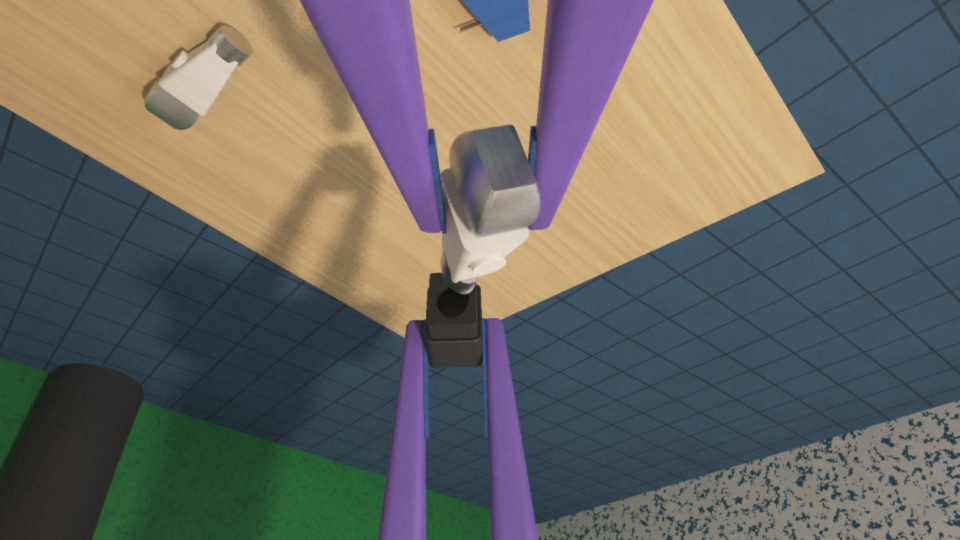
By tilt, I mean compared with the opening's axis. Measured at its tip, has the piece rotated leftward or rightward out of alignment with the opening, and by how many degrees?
Leftward, 11°

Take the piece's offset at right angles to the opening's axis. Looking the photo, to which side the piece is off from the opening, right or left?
Right

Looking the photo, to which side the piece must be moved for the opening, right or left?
Left

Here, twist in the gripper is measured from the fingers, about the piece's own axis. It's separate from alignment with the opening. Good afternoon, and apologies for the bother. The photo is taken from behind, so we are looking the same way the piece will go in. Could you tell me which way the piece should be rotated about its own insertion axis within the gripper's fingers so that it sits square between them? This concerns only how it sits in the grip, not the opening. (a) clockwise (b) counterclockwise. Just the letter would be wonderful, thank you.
a

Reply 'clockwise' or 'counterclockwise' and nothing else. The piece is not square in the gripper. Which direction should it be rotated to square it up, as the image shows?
clockwise

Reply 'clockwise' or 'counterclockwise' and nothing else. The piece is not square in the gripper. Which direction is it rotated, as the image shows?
counterclockwise

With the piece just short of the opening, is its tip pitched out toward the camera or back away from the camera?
Back away from the camera

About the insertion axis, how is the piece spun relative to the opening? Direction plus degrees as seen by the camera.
CCW 19°

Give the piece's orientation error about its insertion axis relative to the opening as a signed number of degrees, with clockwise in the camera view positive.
-19°

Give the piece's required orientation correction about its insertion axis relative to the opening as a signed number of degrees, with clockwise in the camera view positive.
19°
